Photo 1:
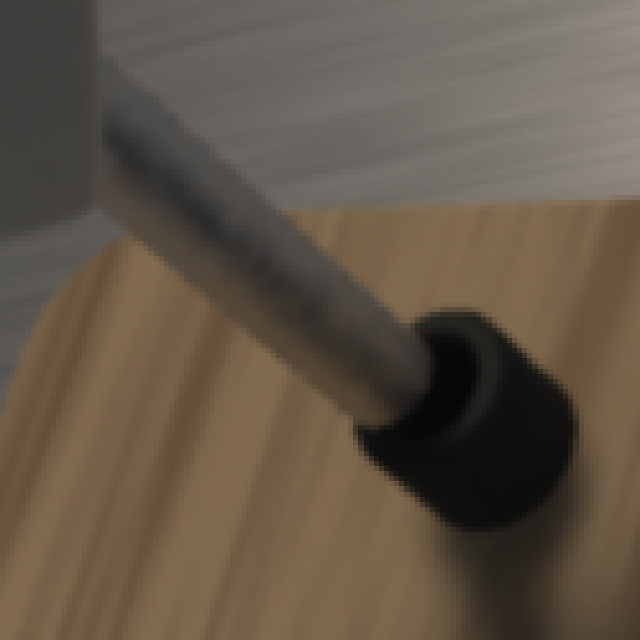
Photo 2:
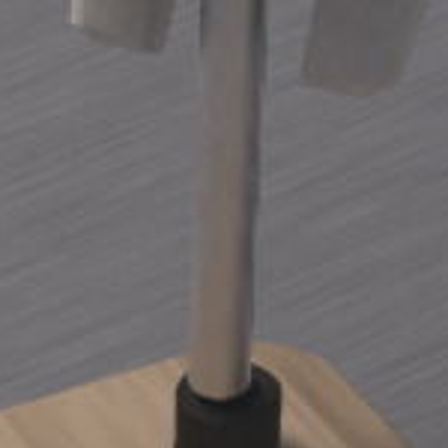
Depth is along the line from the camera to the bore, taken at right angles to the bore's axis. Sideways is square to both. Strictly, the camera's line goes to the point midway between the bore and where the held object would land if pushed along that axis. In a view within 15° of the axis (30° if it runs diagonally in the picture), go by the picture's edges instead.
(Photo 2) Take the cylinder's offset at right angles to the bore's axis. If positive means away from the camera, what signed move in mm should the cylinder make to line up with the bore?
+0.9 mm
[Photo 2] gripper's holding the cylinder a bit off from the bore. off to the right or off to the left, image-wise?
to the left
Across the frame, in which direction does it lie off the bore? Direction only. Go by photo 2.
left
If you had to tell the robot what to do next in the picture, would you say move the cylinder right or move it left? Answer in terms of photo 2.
I'd say move it right.
